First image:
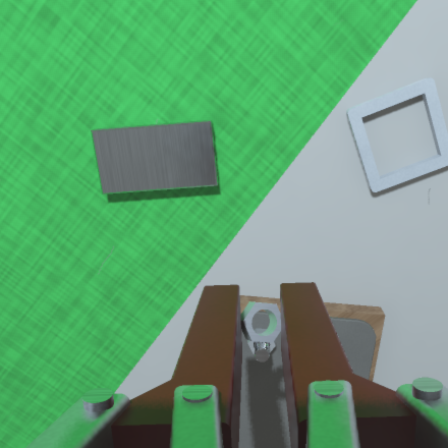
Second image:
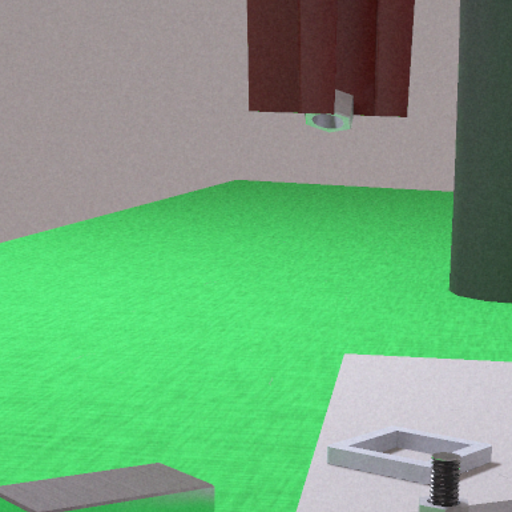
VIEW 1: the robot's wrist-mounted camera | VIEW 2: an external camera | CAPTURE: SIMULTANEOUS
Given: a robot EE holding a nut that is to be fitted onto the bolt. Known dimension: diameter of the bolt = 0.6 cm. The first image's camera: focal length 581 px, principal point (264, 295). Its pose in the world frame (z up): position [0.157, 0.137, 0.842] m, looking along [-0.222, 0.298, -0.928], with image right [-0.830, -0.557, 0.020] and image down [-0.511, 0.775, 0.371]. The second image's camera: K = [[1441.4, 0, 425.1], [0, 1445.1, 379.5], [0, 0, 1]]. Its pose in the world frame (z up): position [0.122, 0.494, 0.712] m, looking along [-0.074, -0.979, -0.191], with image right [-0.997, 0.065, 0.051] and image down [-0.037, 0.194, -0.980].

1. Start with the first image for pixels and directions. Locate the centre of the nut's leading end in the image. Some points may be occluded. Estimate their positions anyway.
(257, 321)
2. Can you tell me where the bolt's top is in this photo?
(262, 355)
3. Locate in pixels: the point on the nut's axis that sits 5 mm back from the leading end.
(264, 322)
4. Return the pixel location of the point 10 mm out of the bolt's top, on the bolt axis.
(262, 368)
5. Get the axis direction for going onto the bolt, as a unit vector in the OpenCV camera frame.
[-0.02, -0.37, 0.93]
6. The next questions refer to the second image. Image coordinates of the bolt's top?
(446, 455)
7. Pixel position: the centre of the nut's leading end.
(327, 121)
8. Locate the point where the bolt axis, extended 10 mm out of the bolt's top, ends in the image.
(449, 405)
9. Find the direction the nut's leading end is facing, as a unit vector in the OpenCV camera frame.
[-0.11, 0.96, -0.27]
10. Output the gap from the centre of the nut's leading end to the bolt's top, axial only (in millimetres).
62.3
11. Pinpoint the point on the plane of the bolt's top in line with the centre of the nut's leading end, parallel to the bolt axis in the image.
(317, 413)
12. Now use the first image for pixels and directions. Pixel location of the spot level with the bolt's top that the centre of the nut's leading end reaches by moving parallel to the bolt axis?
(256, 248)
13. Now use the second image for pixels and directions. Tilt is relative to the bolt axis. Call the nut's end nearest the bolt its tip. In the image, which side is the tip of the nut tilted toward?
Left
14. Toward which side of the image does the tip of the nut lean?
Left
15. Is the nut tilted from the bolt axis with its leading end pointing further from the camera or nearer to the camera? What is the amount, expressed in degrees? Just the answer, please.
26.8° nearer
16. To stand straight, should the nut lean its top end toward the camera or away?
toward
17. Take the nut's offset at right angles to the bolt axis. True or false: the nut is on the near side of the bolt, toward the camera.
False
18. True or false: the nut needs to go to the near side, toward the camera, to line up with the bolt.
True
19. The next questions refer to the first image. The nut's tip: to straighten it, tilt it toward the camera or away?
Toward, by 19.3°.
